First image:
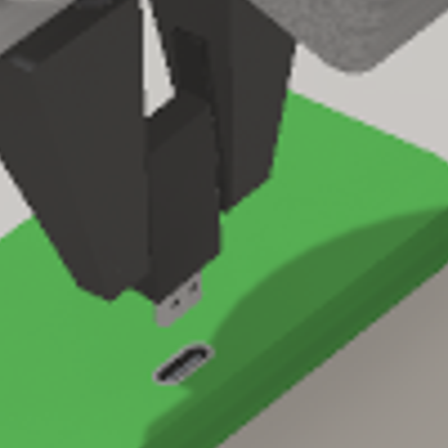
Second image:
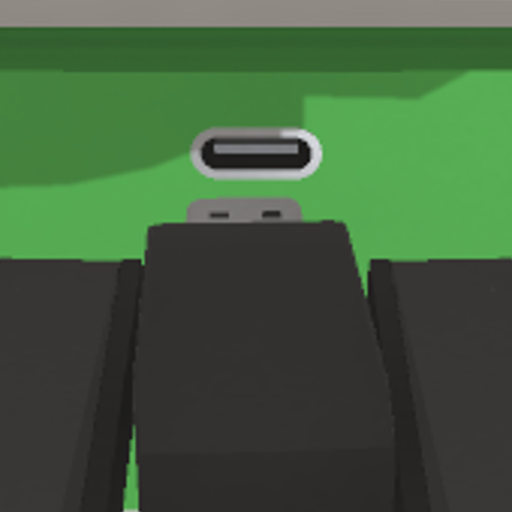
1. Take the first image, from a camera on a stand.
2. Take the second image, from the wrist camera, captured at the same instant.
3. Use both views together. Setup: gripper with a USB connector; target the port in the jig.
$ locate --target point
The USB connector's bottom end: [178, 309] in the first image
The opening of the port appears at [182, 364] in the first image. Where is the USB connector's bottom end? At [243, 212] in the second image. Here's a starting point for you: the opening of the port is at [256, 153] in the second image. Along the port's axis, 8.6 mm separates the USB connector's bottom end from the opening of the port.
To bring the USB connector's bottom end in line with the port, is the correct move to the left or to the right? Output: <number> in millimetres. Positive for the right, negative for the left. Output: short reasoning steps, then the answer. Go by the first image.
Leading end at [178, 309], port at [182, 364]
Gap along the axis ≈ 8.6 mm
Pushed straight in, it lands at [183, 361]
Its miss has a component of 1.1 px to the right
Scale that way ≈ 7.52 px/mm
Offset = 1.1 / 7.52 = 0.1 mm
=> -0.1

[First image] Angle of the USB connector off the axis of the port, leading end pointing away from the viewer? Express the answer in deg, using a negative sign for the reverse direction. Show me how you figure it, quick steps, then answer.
Leading end at [178, 309]
30 mm back along its center line: [166, 139]
If it were straight, that would be at [161, 121]
The difference has a component of 17.4 px toward the viewer
At about 4.58 px/mm, that's 17.4 / 4.58 = 3.8 mm
Its back end leans asin(3.8 / 30) = 7° that way, so its leading end points away from the viewer
=> 7

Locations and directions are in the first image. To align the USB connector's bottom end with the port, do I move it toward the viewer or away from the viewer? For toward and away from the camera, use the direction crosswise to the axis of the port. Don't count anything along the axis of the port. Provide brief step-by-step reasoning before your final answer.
The first image: leading end at [178, 309], port at [182, 364]
The second image: leading end at [243, 212], port at [256, 153]
Let g be the gap along the axis, d the offset away from the first image's camera, and s the offset to the right in the first image
s ≈ 0.1 mm
In the first image it looks 7.2 mm out along the axis: 0.79 g + 0.62 d = 7.2
In the second image it looks -0.5 mm across the axis (right is positive): -0.65 d - 0.76 s = -0.5
Solving: g = 8.6 mm, d = 0.7 mm
=> Toward

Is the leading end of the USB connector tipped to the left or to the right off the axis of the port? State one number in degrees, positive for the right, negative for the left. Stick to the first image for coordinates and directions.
-1
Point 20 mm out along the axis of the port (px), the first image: [171, 242]
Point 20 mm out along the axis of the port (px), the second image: [243, 295]
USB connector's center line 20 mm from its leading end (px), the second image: [255, 354]
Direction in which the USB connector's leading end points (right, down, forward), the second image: [-0.04, -0.27, 0.96]
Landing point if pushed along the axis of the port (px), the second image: [248, 157]
